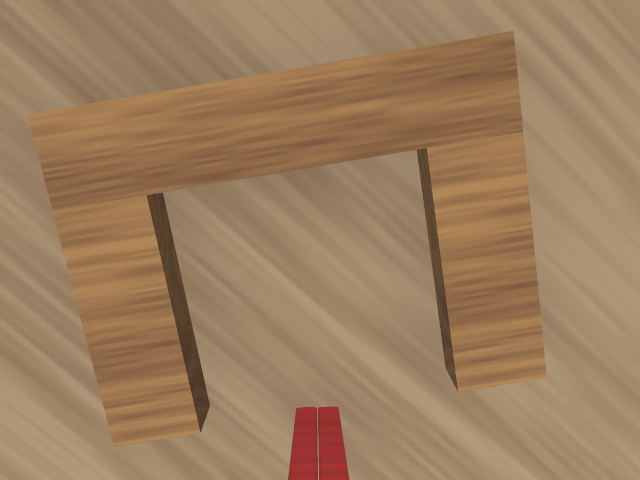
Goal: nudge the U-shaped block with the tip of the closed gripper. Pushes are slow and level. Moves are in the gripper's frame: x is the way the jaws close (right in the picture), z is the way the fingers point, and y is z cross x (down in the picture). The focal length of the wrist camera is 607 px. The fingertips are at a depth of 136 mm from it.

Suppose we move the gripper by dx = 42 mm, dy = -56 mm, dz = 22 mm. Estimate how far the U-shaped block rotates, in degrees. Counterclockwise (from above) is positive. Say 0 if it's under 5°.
28
